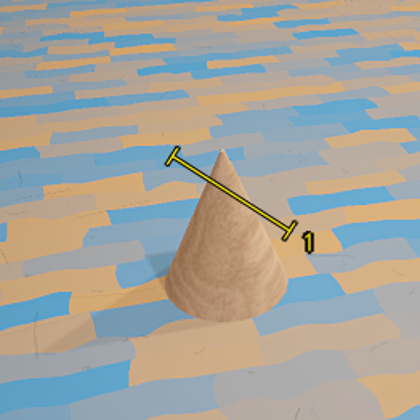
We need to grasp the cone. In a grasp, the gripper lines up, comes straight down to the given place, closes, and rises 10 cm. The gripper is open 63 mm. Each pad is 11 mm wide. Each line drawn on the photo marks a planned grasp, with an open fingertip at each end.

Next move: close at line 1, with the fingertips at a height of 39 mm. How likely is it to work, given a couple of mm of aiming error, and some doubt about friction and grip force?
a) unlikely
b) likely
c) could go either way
b
